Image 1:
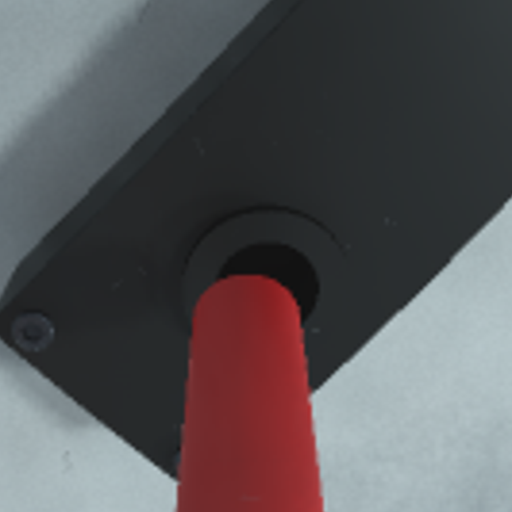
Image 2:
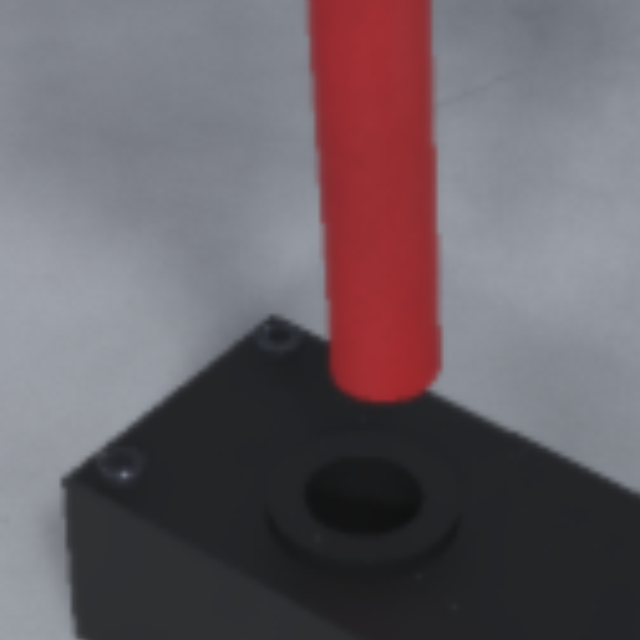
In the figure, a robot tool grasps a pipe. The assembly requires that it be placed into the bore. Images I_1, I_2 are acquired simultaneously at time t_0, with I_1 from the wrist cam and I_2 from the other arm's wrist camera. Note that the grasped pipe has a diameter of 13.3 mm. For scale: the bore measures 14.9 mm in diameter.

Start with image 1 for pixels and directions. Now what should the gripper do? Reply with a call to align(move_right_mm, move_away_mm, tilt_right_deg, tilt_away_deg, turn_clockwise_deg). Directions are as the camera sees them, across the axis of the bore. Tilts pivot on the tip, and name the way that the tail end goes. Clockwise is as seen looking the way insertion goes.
align(3.2, 3.1, 2, -4, 0)
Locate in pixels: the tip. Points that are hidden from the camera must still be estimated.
(246, 321)
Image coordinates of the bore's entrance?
(266, 290)
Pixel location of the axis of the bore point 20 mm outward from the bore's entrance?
(275, 347)
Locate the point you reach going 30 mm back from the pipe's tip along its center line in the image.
(248, 454)
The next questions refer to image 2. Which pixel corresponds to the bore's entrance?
(363, 495)
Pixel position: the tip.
(386, 366)
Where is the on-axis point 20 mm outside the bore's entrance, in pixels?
(368, 370)
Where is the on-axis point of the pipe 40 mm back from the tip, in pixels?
(372, 78)
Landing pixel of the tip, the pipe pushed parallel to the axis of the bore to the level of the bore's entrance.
(381, 475)
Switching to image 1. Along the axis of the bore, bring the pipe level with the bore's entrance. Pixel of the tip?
(242, 273)
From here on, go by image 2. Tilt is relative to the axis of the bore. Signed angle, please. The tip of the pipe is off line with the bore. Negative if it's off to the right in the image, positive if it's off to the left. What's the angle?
-4.1°
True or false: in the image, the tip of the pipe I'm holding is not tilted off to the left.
True
